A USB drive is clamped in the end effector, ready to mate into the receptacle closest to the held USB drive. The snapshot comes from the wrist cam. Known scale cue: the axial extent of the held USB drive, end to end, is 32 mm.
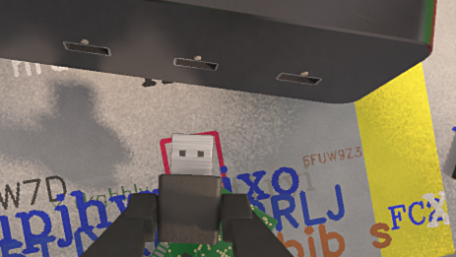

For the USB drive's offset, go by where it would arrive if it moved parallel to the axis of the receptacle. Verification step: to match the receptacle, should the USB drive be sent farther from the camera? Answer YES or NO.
YES

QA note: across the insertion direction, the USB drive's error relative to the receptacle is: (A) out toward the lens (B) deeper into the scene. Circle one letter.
A

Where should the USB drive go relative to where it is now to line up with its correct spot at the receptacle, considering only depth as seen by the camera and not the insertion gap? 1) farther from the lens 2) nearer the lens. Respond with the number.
1

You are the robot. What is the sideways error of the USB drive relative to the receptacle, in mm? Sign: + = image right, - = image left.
+1.1 mm

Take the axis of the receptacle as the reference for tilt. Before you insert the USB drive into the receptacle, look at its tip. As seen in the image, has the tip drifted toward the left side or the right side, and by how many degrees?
The left side, 3 degrees

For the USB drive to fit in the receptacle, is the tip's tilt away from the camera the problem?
No
